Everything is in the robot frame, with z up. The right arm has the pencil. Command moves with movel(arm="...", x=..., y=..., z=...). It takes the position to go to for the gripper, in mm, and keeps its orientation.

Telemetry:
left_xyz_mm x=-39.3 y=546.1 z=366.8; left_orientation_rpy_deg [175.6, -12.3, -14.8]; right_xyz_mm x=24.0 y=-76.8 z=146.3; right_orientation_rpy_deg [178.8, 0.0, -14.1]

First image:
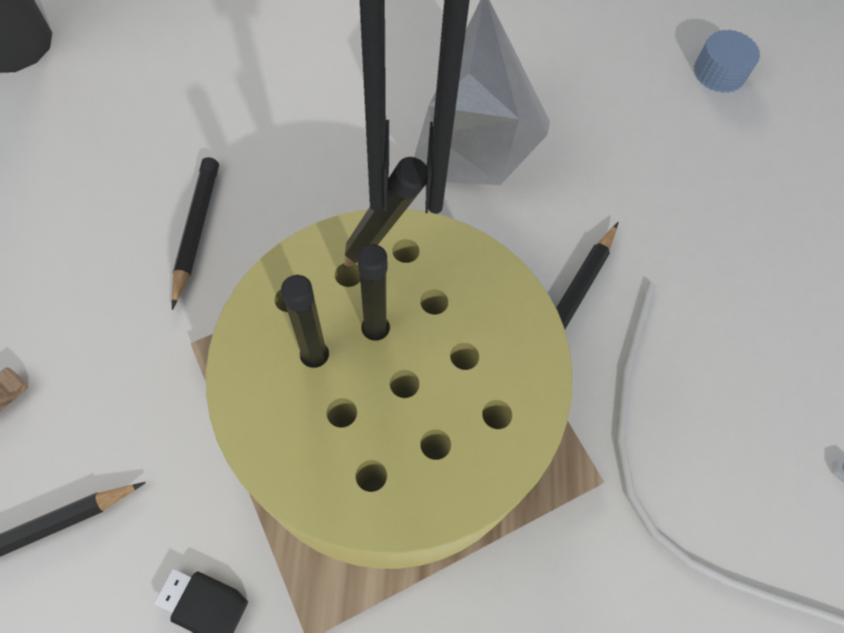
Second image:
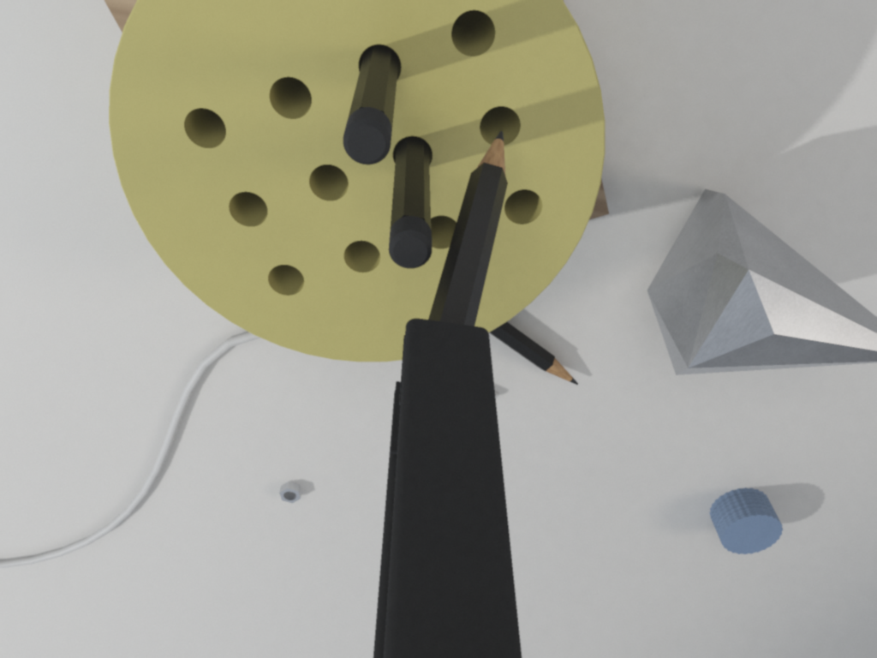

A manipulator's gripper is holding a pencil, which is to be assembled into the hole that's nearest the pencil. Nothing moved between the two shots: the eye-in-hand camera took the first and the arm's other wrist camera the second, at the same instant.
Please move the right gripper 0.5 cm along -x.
movel(arm="right", x=19.0, y=-76.8, z=146.3)
